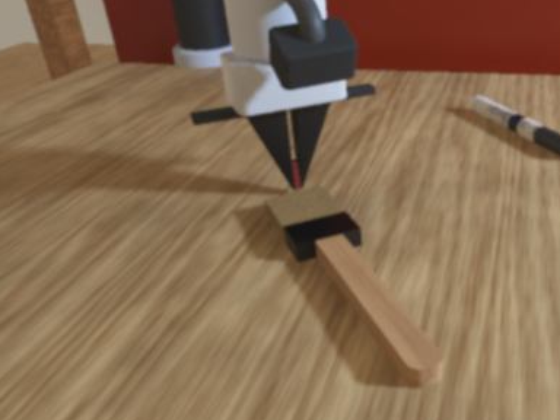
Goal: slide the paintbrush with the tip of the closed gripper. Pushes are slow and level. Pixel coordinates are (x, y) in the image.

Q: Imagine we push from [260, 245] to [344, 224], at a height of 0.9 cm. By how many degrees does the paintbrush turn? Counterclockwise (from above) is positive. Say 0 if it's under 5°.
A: -21
